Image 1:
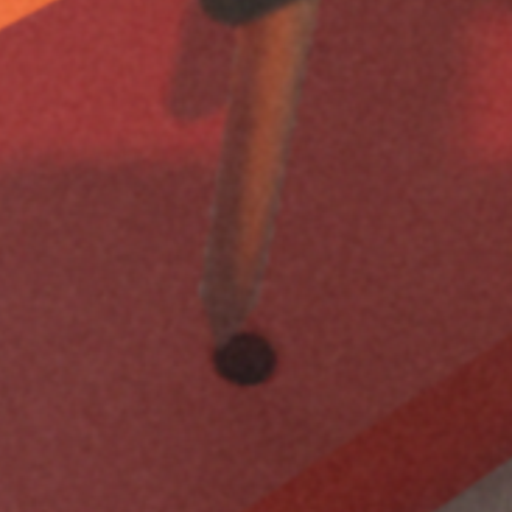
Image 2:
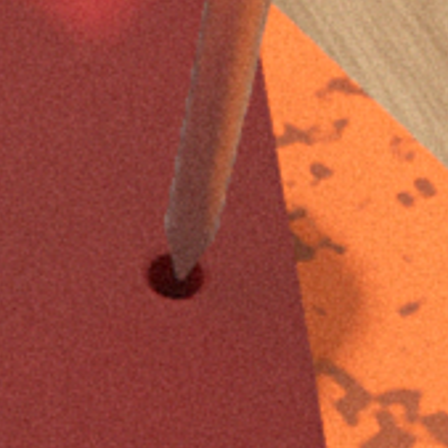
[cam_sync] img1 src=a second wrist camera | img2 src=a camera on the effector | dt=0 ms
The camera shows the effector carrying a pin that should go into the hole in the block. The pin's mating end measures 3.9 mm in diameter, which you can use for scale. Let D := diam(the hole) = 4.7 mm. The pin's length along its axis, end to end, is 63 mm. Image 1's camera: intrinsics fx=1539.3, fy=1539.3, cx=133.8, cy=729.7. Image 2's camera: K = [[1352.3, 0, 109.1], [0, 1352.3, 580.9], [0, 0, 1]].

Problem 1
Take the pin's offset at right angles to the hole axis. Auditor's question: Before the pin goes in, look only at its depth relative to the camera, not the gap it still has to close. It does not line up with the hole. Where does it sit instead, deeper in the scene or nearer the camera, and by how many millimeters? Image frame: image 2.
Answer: Nearer the camera, 2.4 mm
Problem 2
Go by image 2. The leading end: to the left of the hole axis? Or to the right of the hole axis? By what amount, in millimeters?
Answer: Right, 0.4 mm
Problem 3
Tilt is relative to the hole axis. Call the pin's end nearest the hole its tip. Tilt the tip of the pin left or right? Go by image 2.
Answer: Right
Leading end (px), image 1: (220, 346)
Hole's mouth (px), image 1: (245, 354)
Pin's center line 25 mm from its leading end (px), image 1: (268, 71)
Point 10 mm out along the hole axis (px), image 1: (261, 261)
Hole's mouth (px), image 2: (176, 272)
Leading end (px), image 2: (180, 276)
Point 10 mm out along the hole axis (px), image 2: (189, 188)
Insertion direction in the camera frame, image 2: [-0.05, 0.41, 0.91]
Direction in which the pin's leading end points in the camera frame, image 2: [-0.08, 0.41, 0.91]
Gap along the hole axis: 2.7 mm
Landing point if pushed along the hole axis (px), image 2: (177, 297)
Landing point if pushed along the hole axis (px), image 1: (216, 370)
